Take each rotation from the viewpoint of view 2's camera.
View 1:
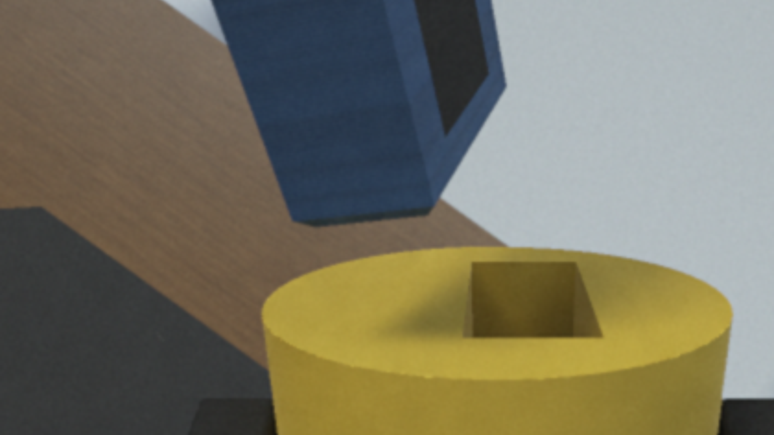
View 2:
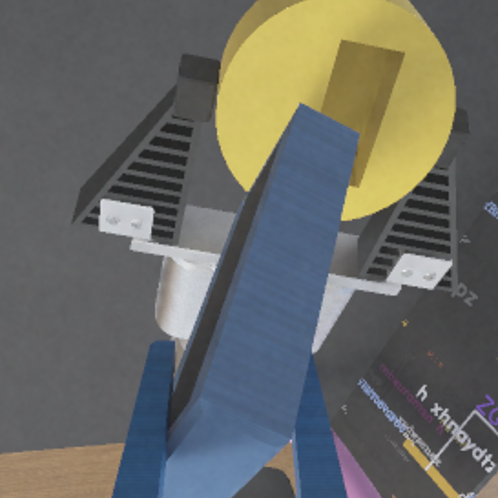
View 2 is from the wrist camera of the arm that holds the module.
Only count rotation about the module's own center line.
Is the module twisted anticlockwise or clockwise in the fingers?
clockwise
